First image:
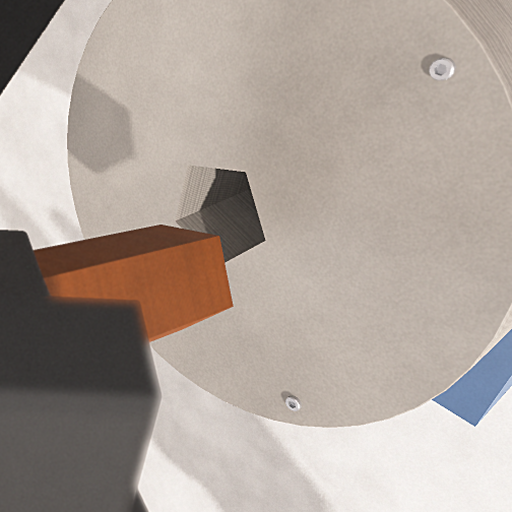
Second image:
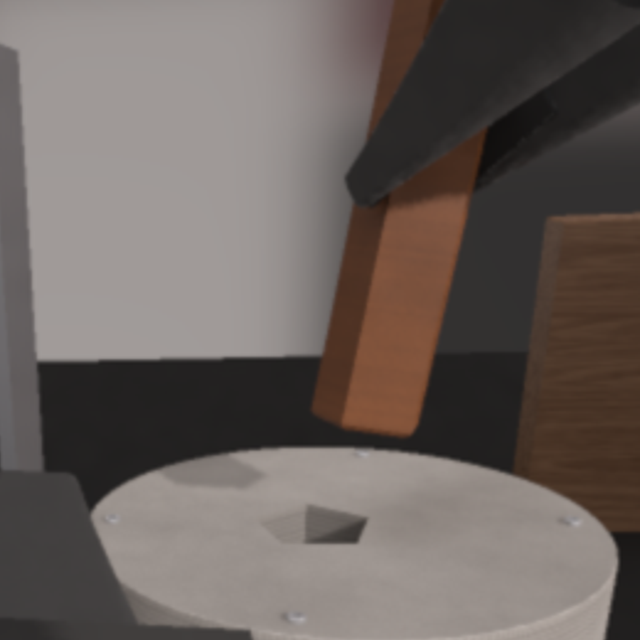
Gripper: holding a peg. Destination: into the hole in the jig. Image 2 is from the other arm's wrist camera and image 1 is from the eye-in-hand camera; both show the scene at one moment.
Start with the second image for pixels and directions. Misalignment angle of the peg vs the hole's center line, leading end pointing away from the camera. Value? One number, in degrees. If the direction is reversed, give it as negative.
-8
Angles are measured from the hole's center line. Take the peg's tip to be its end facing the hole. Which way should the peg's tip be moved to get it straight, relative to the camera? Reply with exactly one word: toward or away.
away
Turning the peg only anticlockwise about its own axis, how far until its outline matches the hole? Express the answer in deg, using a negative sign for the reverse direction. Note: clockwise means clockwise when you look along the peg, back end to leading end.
0
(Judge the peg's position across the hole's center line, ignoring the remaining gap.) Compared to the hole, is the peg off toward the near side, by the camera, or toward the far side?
Toward the near side, 10.8 mm.
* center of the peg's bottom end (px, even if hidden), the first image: x=188, y=274
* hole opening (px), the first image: x=216, y=213
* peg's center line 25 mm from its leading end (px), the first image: x=123, y=293
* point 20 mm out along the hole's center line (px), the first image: x=172, y=233
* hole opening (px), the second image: x=313, y=524
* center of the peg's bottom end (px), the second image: x=366, y=425
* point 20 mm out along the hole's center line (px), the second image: x=316, y=457
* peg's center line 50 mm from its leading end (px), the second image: x=410, y=224
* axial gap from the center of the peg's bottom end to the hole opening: 32.7 mm
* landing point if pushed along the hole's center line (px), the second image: x=358, y=541
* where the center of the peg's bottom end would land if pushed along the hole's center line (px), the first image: x=264, y=236
